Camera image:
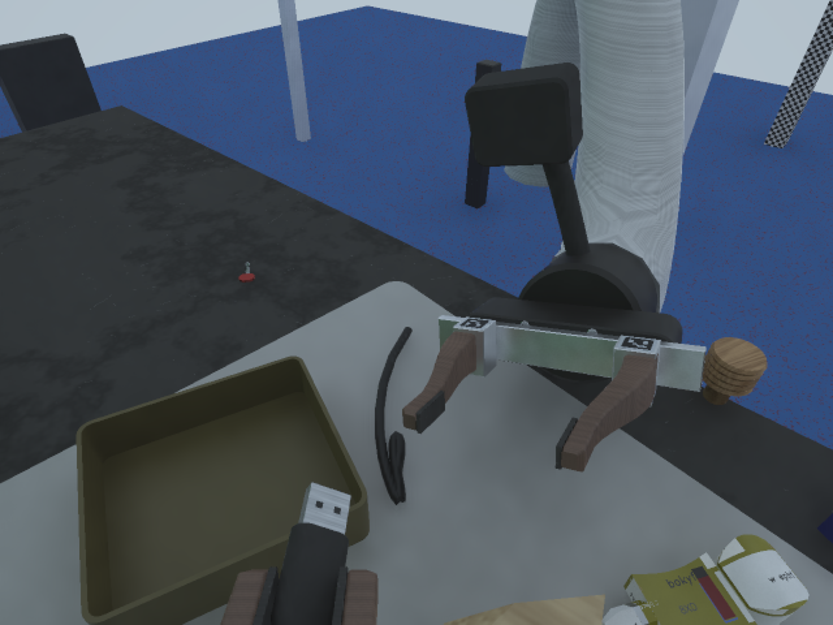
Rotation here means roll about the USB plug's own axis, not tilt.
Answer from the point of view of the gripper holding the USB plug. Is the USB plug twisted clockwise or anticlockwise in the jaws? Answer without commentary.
clockwise

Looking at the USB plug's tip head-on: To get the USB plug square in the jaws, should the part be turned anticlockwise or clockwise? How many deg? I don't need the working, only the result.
29 deg clockwise

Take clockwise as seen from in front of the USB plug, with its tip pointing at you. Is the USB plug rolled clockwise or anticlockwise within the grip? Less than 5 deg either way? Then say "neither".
anticlockwise
